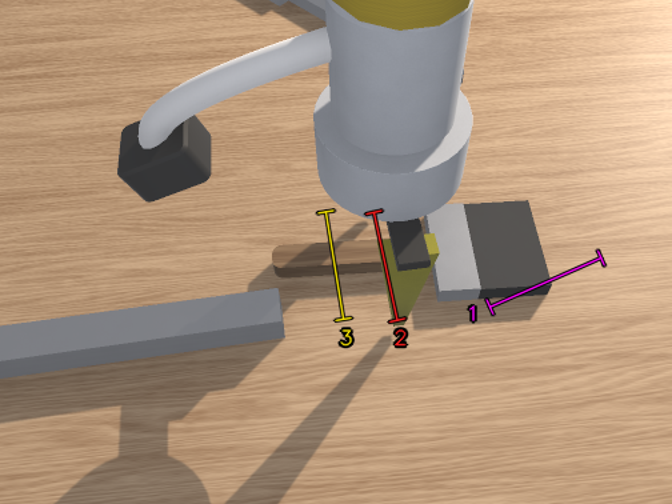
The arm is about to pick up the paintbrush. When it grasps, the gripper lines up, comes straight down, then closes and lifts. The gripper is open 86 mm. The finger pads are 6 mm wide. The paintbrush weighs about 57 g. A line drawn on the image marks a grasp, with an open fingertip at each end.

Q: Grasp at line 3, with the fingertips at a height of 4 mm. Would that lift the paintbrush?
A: Yes.
